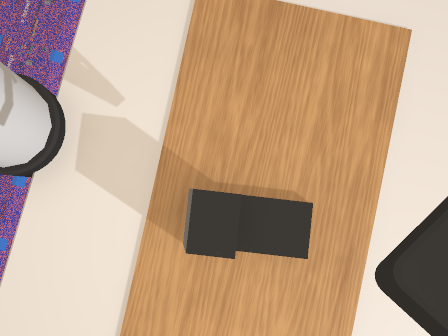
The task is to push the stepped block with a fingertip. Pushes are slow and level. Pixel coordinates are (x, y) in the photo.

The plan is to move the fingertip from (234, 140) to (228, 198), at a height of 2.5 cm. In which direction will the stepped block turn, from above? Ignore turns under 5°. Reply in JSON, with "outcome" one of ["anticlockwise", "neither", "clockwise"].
{"outcome": "neither"}

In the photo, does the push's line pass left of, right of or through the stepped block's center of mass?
Through it

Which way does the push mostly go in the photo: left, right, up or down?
down
